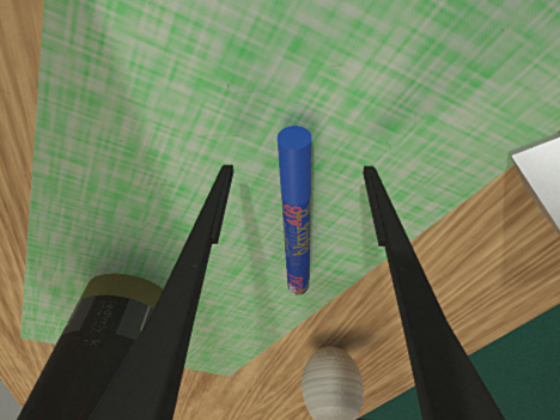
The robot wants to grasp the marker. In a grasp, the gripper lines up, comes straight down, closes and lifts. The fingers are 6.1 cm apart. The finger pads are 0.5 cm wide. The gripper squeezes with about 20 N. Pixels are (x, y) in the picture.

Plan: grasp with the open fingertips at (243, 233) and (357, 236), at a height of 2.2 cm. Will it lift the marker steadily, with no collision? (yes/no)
no
